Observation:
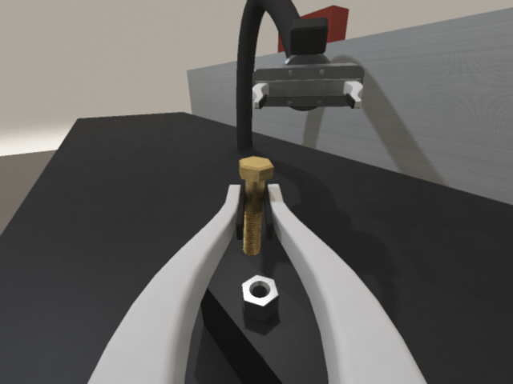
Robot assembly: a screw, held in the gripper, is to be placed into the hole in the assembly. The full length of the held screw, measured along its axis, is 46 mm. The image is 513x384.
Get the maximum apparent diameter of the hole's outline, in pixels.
15
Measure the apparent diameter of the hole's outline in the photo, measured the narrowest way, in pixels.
12
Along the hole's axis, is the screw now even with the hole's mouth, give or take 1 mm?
no
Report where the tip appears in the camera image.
(251, 250)
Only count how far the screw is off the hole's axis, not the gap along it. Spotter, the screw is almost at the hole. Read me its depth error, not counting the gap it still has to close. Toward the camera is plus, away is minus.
+2.4 mm
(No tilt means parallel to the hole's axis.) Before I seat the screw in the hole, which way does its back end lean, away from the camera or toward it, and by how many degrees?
Toward the camera, by 3 degrees.
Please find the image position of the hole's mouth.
(259, 289)
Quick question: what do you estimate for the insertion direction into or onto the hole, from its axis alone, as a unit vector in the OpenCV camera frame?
[0.01, 0.91, 0.42]
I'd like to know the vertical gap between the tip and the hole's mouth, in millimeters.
29.1
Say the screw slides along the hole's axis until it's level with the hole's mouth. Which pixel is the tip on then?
(252, 292)
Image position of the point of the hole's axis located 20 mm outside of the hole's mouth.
(259, 261)
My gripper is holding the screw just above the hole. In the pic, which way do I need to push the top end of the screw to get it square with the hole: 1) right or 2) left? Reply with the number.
2
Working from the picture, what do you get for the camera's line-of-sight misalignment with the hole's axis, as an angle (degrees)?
41
